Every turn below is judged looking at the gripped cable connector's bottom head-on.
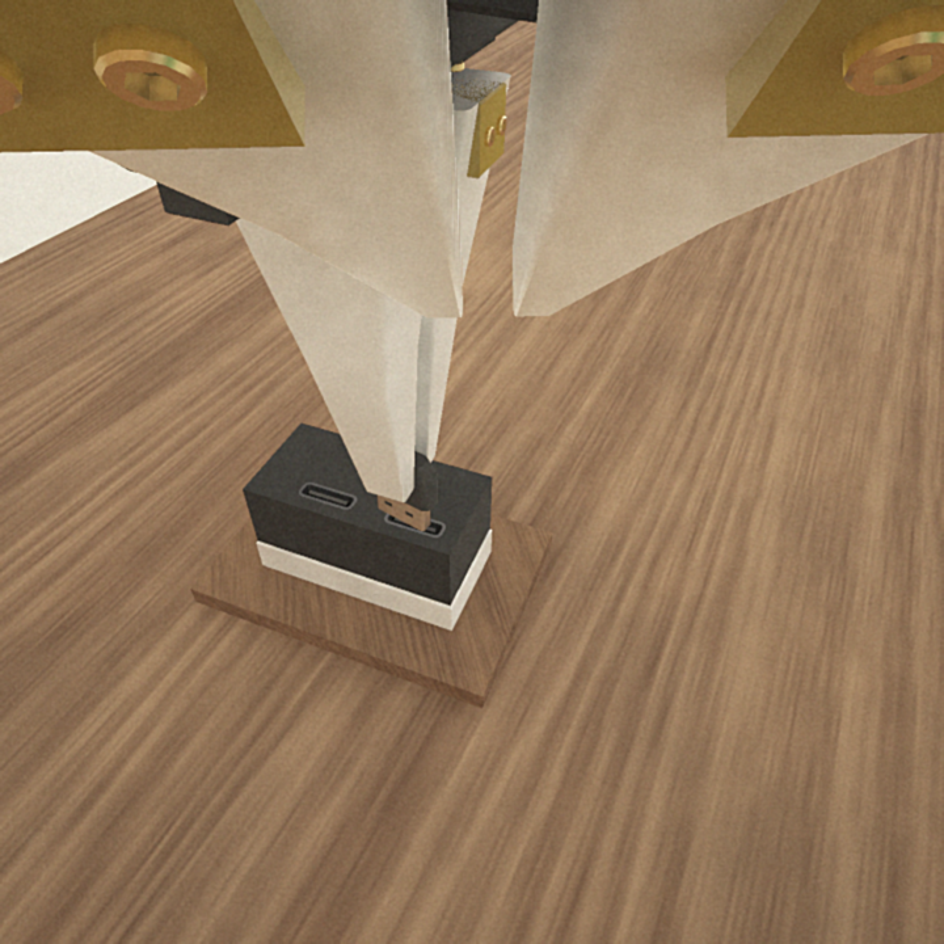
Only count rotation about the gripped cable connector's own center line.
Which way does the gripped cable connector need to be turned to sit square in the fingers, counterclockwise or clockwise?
clockwise

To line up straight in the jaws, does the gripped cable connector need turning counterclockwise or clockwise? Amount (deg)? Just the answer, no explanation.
clockwise, 11°
